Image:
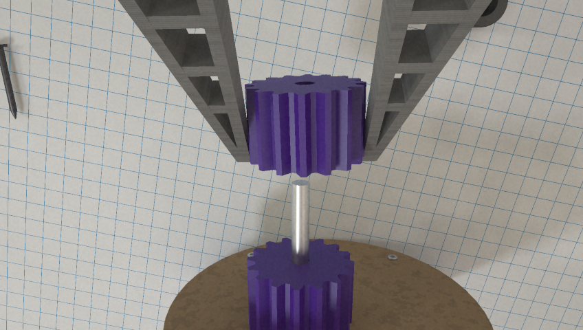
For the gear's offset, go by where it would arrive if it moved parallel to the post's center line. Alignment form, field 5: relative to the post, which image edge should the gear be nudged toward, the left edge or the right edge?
Left edge
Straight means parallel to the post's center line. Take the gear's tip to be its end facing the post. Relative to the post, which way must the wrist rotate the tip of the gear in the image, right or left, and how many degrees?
Left, 2 degrees
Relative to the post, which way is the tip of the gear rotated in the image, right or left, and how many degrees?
Right, 2 degrees
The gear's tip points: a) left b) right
b
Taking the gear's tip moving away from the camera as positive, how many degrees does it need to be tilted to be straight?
-4°
